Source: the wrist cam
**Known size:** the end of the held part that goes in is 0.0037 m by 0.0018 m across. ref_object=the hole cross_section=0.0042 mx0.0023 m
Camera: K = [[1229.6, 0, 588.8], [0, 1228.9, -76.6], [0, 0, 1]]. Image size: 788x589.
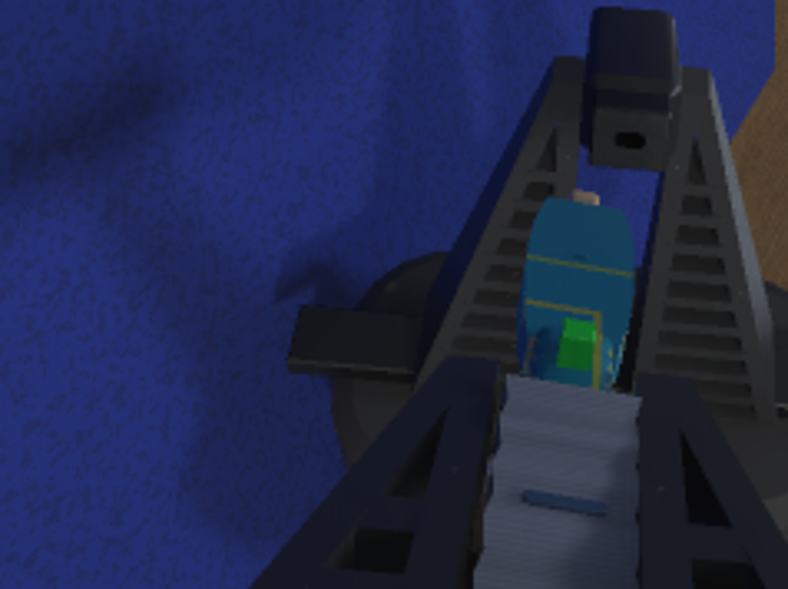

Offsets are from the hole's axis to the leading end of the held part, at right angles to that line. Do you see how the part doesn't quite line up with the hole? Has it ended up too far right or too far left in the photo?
It's ended up too far left.
